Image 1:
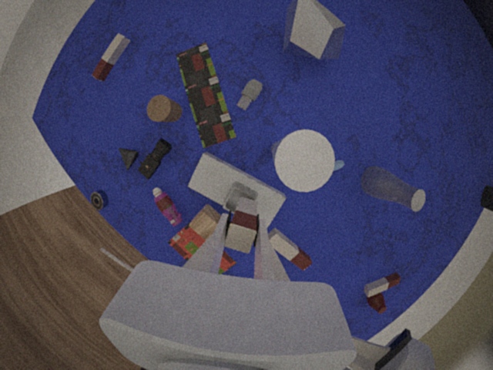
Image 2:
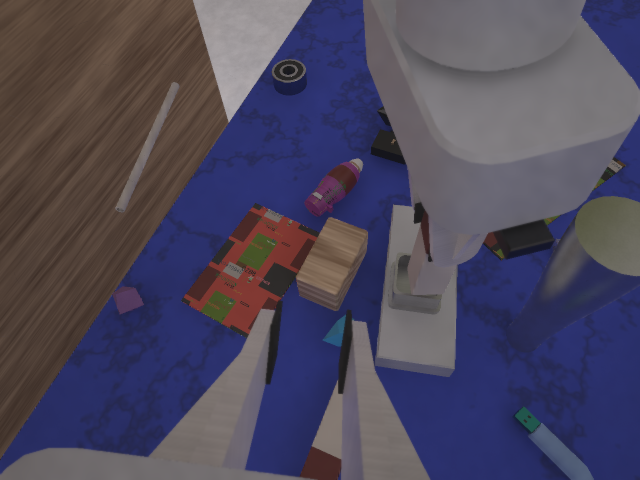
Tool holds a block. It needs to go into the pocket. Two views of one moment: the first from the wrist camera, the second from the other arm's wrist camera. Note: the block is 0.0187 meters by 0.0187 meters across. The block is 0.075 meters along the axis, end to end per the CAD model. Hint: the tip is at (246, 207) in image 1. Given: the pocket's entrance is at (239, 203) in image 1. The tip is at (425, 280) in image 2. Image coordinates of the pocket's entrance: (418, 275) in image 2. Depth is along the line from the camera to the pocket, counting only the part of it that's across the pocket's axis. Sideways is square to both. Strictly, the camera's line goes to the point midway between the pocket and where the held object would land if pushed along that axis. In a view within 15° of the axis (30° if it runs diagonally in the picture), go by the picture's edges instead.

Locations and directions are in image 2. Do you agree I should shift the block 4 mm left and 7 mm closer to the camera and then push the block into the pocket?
Not yet. That move goes the wrong way. Tilt the block's back end 2.9° closer to the camera, pivoting on its tip. Roll it 11.7° clockwise, as seen from its back end. Move the block 4 mm left and 7 mm farther from the camera. Then slide it straight in.
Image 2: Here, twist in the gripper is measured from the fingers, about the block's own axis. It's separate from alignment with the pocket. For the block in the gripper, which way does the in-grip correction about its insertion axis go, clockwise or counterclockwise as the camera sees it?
counterclockwise
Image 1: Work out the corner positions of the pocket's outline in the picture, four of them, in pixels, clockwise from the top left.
(234, 187), (255, 198), (244, 217), (224, 207)
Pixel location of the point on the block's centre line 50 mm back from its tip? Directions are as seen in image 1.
(242, 225)
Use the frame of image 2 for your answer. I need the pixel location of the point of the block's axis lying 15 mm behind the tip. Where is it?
(430, 267)
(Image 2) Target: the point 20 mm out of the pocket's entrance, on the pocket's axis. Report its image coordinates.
(423, 259)
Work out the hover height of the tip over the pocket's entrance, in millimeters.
10 mm
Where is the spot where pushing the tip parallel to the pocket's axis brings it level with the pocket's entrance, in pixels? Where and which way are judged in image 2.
(422, 287)
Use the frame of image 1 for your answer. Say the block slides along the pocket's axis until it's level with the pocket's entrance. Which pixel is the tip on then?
(246, 204)
